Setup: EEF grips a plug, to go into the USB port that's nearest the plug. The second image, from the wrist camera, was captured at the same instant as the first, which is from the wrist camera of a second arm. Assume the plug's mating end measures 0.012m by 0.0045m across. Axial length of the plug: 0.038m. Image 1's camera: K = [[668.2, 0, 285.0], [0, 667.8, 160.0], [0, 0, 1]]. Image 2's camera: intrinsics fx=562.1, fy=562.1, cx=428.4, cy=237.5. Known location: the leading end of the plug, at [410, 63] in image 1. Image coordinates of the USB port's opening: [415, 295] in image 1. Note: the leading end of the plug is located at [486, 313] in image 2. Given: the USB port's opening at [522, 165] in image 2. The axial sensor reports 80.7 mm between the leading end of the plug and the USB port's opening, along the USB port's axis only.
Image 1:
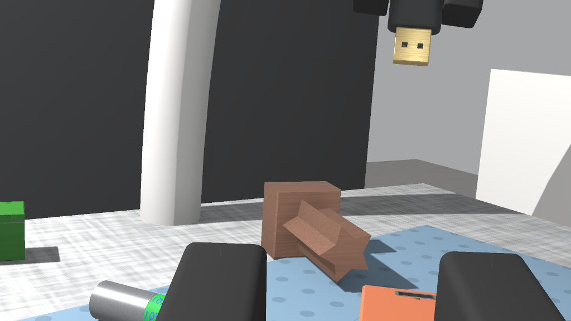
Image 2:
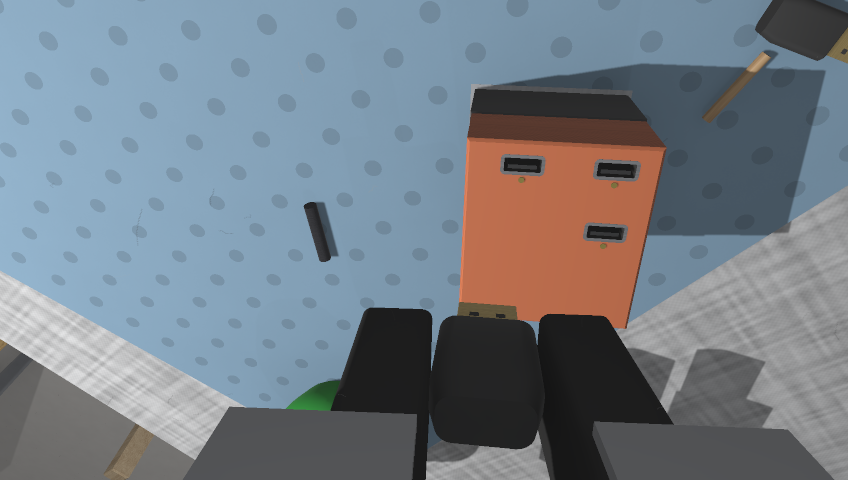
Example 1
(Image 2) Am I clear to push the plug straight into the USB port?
Not yet. Swing the plug's tail end 11° to the far side, pivoting on its tip. Move the plug 9.7 mm right and 2.8 mm to the near side. Then push it straight in.
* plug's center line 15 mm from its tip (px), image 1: [414, 21]
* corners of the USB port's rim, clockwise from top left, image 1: [398, 291], [433, 295], [434, 298], [398, 294]
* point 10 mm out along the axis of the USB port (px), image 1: [418, 267]
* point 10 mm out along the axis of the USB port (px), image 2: [523, 176]
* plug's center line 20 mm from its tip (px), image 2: [486, 360]
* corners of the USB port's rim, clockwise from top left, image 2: [504, 157], [542, 159], [540, 173], [503, 170]
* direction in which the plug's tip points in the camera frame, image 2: [0.10, -0.29, 0.95]
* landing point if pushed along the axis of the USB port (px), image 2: [493, 174]
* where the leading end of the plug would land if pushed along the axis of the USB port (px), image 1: [389, 294]
